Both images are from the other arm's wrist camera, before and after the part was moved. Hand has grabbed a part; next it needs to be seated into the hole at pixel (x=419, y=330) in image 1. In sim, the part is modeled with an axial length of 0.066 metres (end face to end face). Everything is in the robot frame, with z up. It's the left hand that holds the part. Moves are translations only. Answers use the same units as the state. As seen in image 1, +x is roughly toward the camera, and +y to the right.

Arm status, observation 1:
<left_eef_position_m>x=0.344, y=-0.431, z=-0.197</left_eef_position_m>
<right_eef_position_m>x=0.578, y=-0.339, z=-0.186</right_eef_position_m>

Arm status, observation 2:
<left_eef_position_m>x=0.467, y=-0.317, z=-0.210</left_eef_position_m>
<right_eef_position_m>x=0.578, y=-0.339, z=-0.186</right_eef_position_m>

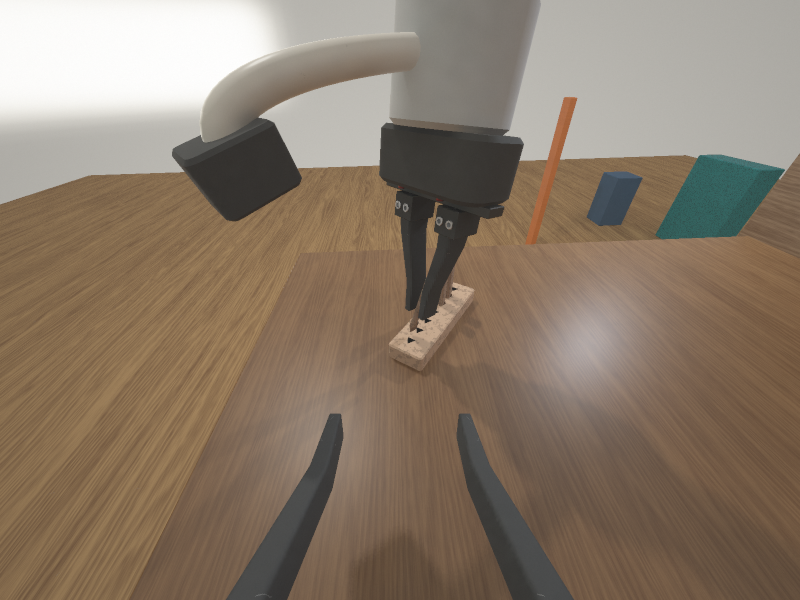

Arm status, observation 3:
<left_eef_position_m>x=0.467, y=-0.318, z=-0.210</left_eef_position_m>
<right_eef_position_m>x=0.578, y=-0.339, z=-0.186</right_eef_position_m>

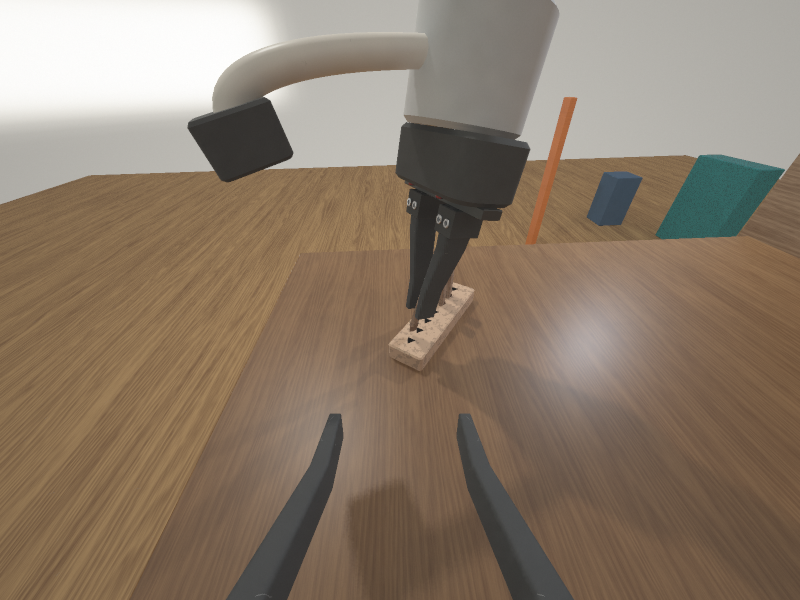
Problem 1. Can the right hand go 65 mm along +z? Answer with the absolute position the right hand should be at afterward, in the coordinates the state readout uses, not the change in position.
x=0.578, y=-0.339, z=-0.121
